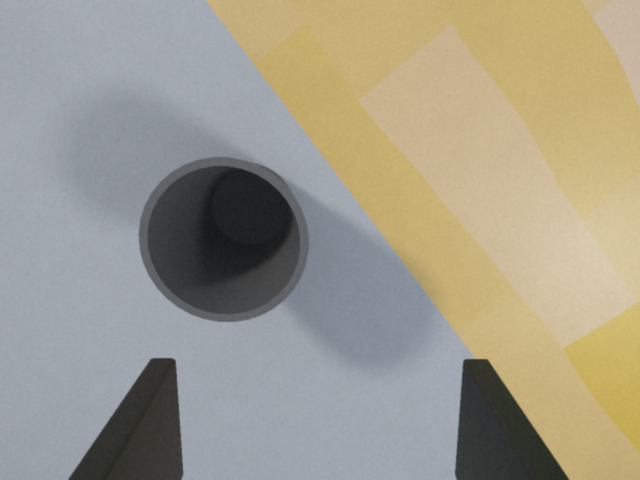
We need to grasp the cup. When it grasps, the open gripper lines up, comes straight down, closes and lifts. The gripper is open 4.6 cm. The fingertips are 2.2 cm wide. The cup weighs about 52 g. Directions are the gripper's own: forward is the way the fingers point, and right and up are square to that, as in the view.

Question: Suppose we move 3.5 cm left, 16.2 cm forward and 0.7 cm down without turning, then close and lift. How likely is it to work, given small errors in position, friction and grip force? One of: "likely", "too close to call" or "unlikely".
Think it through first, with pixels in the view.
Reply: Open fingertips: (195, 235) and (293, 235)
Their height above the table: 5.0 cm
Way in: a finger hits the cup at (298, 262).
Answer: unlikely
